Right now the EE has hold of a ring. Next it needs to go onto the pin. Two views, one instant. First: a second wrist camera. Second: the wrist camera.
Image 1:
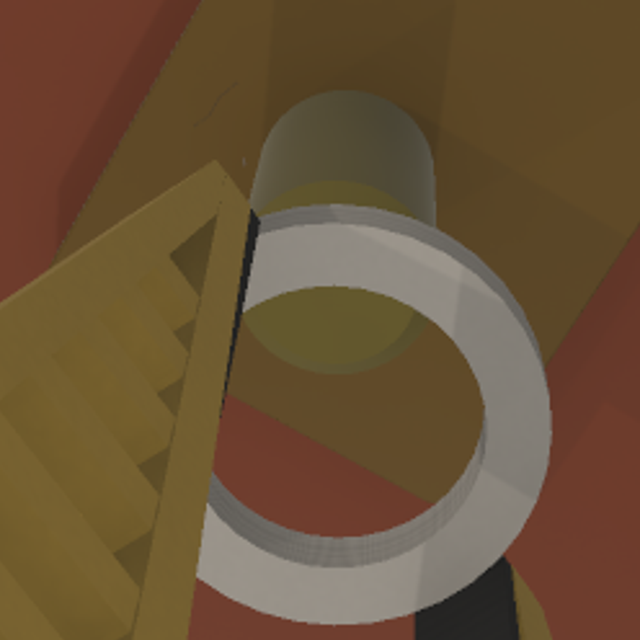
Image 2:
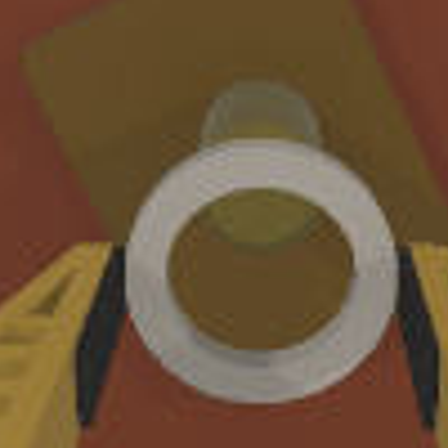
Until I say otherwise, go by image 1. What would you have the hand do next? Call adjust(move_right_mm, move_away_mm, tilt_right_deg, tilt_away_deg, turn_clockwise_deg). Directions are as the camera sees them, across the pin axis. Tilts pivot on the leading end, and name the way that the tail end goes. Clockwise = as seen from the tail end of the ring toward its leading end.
adjust(-1.1, 1.1, 1, 1, 0)
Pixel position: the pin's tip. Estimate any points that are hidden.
x=335, y=286
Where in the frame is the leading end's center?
x=336, y=403
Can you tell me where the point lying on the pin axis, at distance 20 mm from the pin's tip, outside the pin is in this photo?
x=326, y=372
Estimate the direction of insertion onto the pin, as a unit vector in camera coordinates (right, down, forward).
[0.02, -0.25, 0.97]
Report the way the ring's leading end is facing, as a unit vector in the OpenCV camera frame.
[0.03, -0.23, 0.97]
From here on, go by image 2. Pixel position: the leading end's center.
x=260, y=266
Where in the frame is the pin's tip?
x=260, y=192
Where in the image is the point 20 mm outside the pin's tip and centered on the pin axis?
x=259, y=235
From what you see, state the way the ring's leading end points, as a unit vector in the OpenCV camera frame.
[-0.03, -0.23, 0.97]
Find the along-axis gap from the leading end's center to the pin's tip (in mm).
28.1 mm
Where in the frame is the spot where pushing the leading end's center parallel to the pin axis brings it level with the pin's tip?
x=261, y=202
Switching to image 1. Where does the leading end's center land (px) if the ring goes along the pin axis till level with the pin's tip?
x=347, y=277
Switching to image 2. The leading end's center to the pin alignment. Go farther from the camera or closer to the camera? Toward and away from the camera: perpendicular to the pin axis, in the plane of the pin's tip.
Closer
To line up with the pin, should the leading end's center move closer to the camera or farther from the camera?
Closer
